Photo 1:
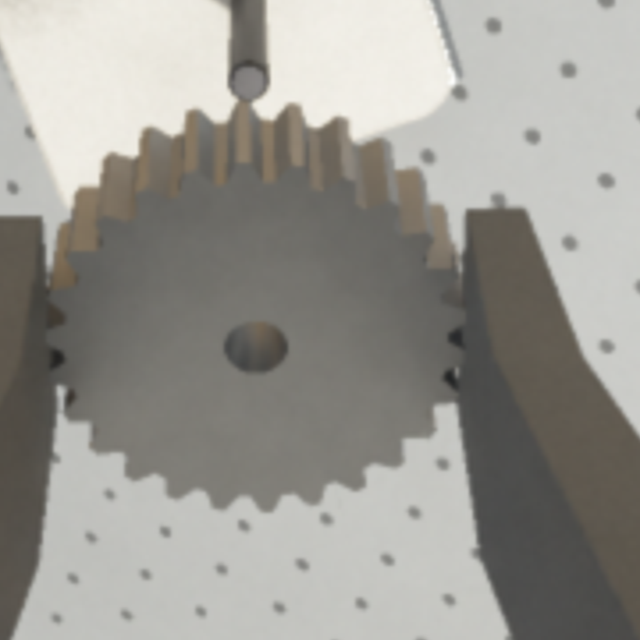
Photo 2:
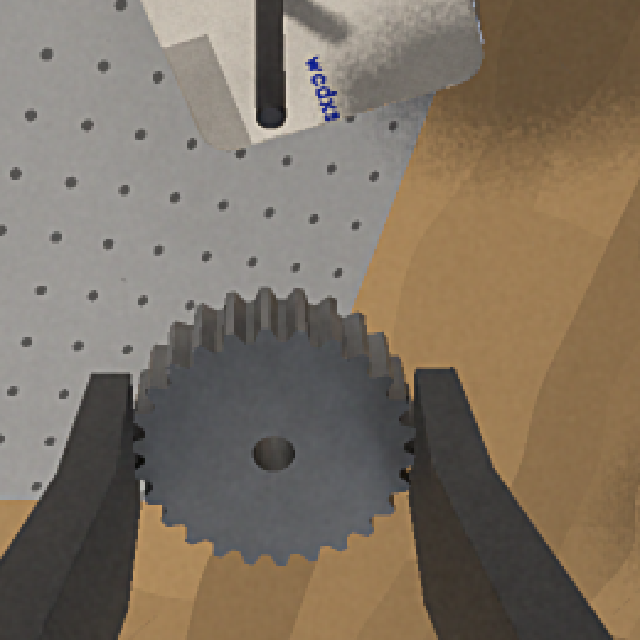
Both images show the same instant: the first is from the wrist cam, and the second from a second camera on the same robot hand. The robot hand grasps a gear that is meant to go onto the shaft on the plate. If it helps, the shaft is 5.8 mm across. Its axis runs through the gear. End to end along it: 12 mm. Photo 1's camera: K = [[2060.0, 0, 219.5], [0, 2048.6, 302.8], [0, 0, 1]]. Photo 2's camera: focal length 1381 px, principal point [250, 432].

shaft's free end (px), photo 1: [248, 82]
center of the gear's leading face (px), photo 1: [255, 279]
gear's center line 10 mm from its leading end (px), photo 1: [255, 335]
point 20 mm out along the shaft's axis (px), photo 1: [248, 123]
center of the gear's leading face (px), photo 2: [273, 408]
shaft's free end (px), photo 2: [270, 118]
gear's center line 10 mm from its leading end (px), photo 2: [273, 445]
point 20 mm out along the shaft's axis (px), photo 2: [272, 181]
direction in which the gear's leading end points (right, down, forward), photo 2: [0.01, -0.55, 0.83]
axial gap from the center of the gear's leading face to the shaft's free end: 76.7 mm
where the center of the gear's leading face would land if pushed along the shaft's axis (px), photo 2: [268, 119]
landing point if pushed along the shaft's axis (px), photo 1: [252, 81]
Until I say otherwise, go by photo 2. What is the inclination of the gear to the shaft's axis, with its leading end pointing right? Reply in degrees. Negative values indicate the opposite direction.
0.0
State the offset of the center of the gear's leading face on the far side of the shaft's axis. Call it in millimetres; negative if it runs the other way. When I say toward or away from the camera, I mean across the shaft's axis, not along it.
+0.2
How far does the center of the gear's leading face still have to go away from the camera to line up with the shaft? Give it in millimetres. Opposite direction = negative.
-0.2
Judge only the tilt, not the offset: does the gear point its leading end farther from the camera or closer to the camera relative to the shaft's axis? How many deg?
farther, 12.4 deg
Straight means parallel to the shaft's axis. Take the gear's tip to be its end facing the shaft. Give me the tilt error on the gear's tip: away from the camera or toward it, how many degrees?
Away from the camera, 12.4°
